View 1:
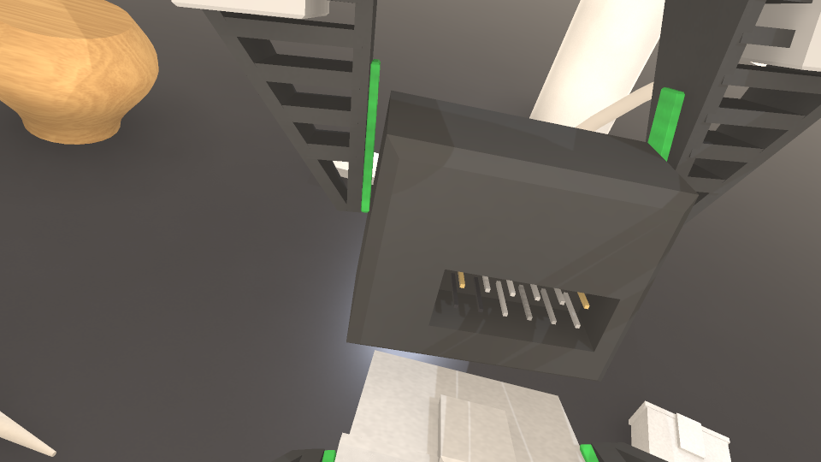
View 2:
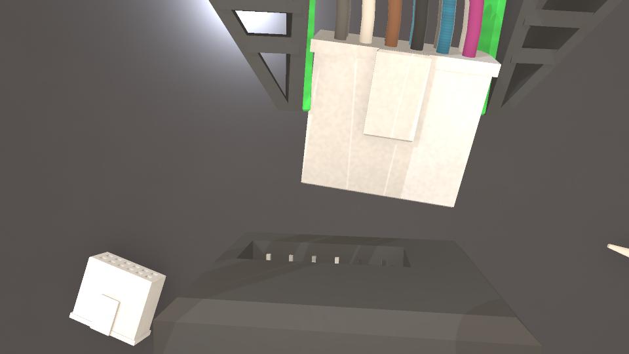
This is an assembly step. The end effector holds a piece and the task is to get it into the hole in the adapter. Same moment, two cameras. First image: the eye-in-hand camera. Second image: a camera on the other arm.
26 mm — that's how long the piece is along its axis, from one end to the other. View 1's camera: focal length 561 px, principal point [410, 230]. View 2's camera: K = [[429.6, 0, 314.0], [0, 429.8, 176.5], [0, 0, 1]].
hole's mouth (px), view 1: [523, 312]
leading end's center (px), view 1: [457, 404]
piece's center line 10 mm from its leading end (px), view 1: [459, 440]
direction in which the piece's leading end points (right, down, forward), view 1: [0.06, -0.18, 0.98]
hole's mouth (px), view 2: [324, 252]
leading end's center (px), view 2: [376, 182]
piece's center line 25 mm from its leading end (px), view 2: [401, 52]
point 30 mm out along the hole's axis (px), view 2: [328, 78]
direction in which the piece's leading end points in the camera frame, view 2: [-0.11, 0.89, 0.45]
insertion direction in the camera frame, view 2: [-0.02, 0.99, 0.12]
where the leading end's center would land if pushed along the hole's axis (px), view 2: [374, 238]
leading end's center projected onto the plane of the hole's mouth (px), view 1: [452, 352]
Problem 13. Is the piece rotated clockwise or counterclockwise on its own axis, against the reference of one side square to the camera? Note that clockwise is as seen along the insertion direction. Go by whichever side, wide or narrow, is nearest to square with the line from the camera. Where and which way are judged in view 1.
clockwise
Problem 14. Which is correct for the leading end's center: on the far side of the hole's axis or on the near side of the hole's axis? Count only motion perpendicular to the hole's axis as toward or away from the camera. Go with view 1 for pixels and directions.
far side
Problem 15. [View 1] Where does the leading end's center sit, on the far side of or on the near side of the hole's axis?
far side
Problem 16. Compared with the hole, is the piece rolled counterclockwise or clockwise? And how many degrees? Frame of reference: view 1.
clockwise, 1 degree
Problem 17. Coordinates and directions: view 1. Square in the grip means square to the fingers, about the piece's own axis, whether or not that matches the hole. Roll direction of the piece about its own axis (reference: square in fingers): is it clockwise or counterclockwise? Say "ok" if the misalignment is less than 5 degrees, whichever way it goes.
clockwise
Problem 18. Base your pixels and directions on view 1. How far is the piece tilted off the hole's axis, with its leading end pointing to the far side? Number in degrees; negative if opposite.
20
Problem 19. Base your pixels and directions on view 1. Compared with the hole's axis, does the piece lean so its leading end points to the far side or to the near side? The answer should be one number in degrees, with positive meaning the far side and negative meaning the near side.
20
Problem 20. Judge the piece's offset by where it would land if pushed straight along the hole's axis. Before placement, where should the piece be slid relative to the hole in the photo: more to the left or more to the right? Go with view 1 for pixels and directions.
It should be slid more to the right.
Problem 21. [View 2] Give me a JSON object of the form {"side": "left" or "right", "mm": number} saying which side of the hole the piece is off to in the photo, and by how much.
{"side": "right", "mm": 9}
